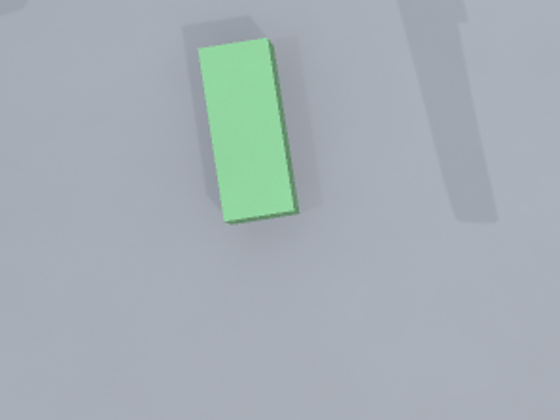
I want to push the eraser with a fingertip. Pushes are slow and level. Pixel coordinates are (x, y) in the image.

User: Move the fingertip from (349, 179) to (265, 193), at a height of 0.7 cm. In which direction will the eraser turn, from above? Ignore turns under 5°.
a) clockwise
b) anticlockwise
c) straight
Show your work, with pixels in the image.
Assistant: In the image, it goes mostly left.
The center of mass is at (249, 132).
The push's line passes below the center of mass.
Pushing left, below the center of mass, turns it clockwise.
Answer: a
